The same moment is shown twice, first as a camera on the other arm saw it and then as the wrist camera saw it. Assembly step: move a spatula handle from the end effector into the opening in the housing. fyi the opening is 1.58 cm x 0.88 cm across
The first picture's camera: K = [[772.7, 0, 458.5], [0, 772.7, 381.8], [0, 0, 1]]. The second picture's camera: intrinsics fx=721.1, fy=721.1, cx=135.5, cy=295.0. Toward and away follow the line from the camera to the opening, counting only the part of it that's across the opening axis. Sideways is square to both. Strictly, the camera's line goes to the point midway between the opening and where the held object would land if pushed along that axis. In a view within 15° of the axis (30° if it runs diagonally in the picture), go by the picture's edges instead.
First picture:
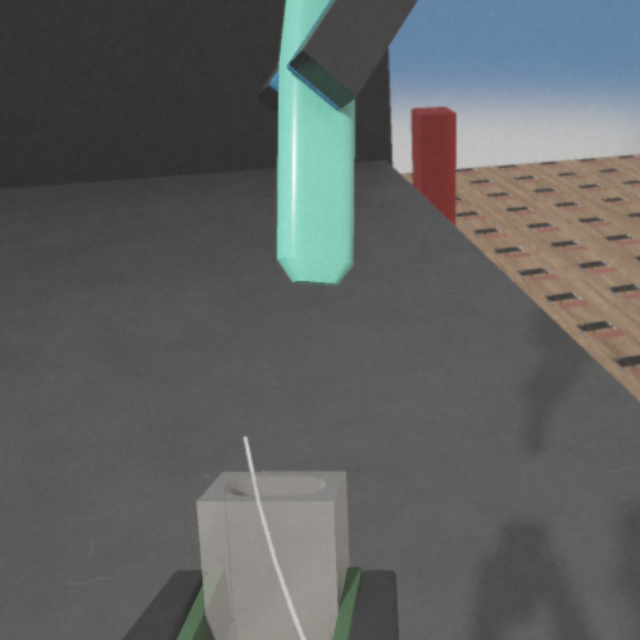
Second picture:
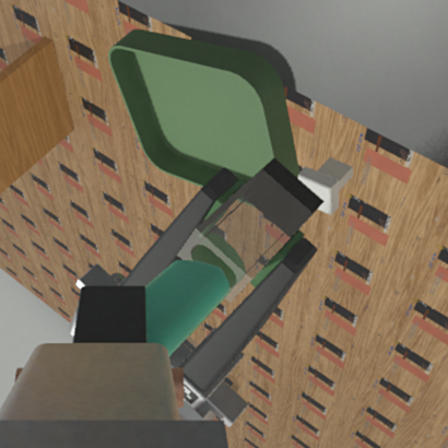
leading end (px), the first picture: [315, 283]
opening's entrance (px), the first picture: [275, 485]
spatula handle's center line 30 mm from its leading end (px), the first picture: [317, 123]
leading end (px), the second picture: [206, 272]
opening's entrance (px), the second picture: [213, 266]
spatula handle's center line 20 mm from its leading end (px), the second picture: [163, 313]
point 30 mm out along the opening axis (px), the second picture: [149, 329]
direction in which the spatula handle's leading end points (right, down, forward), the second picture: [0.50, -0.44, 0.75]
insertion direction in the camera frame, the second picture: [0.60, -0.55, 0.58]
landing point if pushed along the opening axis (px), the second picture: [271, 208]
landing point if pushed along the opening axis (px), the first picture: [321, 432]
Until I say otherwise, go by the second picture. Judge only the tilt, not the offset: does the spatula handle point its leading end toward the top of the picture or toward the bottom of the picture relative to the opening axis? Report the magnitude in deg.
down, 1°
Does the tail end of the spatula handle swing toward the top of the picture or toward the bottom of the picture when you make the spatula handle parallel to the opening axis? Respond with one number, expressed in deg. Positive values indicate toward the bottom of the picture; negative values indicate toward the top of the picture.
+1
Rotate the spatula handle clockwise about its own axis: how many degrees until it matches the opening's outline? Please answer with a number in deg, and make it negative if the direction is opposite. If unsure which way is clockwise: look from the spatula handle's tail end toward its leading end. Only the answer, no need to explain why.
+31
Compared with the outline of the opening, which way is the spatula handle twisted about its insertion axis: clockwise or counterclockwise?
It's twisted counterclockwise.
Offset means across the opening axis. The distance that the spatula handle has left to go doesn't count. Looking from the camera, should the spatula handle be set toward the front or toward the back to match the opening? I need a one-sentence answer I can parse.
It should be set toward the back.
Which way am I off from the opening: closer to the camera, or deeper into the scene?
Closer to the camera.
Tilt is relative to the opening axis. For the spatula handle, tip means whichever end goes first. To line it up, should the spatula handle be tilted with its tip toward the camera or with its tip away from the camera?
Tilt it 13° with its tip toward the camera.
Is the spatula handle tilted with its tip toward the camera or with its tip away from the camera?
It's tilted 13° with its tip away from the camera.
